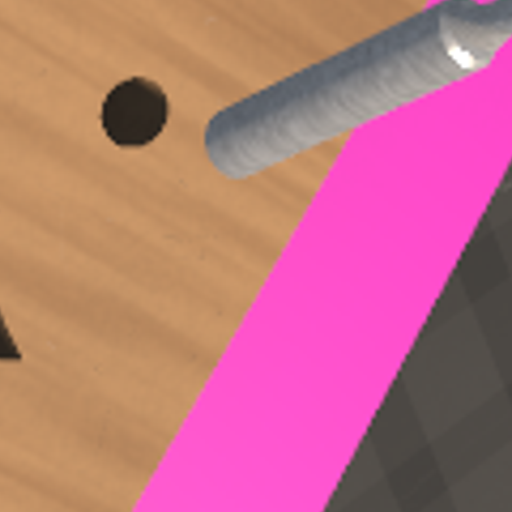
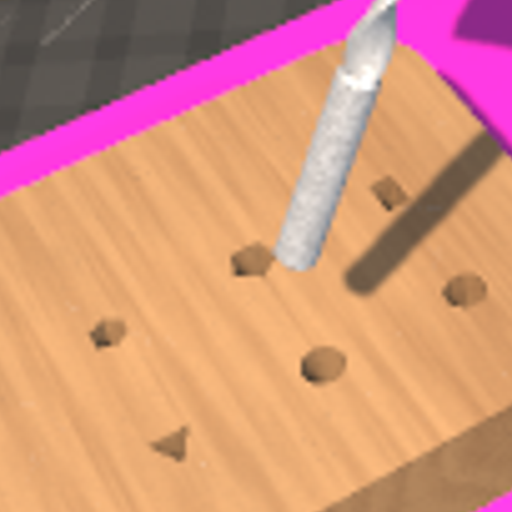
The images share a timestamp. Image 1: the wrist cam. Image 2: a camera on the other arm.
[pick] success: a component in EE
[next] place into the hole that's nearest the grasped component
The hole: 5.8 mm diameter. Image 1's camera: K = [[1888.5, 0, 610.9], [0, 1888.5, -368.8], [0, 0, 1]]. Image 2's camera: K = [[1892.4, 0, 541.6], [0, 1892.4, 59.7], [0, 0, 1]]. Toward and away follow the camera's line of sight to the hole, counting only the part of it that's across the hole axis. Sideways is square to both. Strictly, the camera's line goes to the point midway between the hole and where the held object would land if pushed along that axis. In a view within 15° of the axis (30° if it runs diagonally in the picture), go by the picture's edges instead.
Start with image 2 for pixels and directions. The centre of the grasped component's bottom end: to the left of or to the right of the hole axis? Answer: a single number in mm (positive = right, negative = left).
0
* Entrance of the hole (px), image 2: (323, 365)
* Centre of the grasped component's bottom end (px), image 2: (294, 259)
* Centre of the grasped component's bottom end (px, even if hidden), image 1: (229, 145)
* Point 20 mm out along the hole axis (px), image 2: (296, 261)
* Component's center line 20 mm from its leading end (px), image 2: (343, 121)
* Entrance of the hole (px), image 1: (135, 112)
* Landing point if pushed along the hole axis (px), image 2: (322, 365)
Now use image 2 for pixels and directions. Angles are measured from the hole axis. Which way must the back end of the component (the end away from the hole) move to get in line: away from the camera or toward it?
Toward it
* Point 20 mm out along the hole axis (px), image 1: (228, 144)
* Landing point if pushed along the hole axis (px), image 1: (133, 112)
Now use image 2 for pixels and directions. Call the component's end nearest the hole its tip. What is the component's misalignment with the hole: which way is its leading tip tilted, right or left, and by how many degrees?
Left, 27 degrees
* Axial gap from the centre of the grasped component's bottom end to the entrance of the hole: 20 mm
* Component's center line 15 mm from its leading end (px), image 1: (359, 83)
